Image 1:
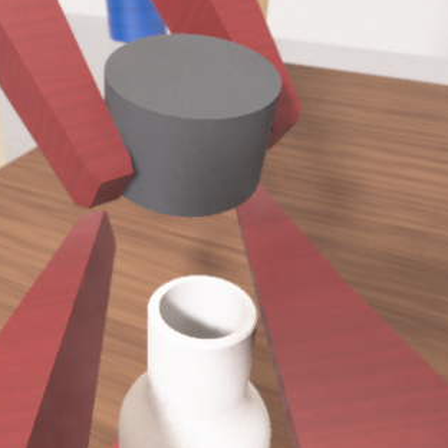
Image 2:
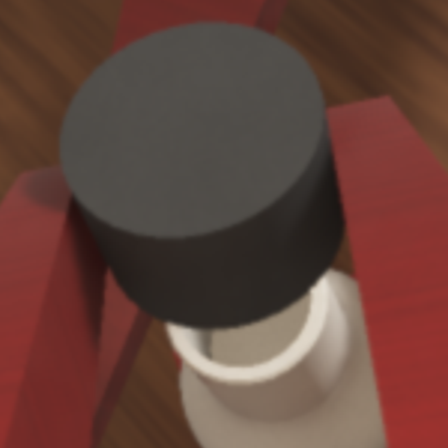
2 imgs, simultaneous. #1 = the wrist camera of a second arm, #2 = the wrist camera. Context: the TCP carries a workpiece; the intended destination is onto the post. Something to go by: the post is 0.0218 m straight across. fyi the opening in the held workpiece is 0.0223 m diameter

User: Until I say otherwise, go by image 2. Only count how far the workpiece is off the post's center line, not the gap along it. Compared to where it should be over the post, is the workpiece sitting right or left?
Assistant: right
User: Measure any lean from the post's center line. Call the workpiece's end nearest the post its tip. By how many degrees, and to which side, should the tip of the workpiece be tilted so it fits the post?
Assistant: 2° to the right
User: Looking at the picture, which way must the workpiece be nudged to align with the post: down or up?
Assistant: Up
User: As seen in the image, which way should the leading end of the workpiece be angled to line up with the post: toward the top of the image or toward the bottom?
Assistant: top
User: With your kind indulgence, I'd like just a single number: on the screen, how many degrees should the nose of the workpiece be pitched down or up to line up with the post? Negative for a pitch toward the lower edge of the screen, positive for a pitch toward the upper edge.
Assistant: +11°
